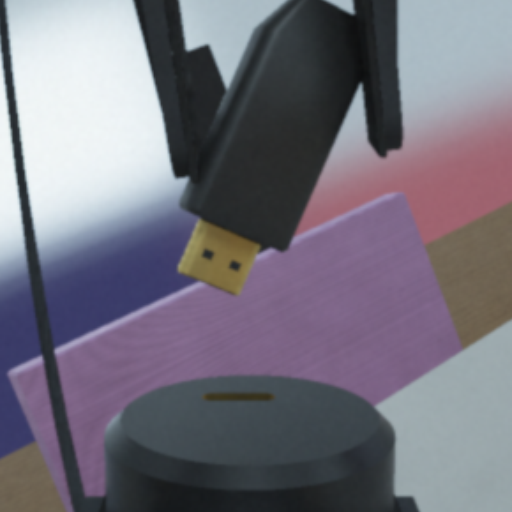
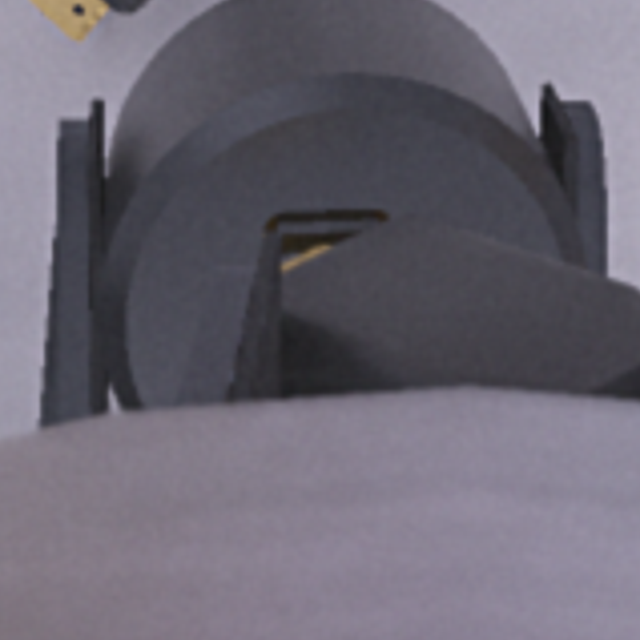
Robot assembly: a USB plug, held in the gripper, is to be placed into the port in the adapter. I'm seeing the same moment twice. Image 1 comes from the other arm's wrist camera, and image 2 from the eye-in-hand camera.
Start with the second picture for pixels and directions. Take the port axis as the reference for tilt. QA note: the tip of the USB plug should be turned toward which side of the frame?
Right

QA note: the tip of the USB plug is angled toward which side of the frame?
Left

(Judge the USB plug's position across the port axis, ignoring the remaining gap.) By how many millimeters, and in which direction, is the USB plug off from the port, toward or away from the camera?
2.5 mm toward the camera

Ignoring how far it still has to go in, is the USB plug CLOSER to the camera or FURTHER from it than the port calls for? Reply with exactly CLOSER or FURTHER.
CLOSER

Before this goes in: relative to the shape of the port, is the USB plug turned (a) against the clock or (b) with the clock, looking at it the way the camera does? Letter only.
a

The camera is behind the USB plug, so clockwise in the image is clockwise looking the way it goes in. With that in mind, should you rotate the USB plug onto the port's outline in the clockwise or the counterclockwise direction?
Rotate it in the clockwise direction.

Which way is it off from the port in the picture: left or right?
Left

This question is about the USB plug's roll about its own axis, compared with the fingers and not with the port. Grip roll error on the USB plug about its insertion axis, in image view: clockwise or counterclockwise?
counterclockwise

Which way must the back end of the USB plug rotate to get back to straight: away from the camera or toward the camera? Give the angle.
Away from the camera, 6°

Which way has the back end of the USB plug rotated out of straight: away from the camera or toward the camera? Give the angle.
Toward the camera, 6°
